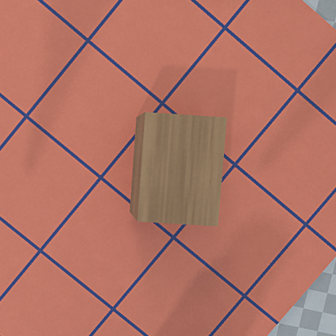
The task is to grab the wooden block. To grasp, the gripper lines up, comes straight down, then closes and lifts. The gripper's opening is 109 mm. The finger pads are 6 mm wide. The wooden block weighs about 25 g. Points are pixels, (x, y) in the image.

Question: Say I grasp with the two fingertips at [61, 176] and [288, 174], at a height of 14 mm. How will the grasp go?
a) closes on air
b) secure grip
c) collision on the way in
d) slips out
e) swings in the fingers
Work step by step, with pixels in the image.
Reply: Way in: clear.
The fingers overlap it by 9 mm from their tips.
Width at the pads: 36 mm
Once gripped, the pads press on it head-on.
Weight: about 25 g
Center of mass: [174, 168], 3 mm horizontally from the middle of where it's gripped
The pads can hold that.
Answer: b
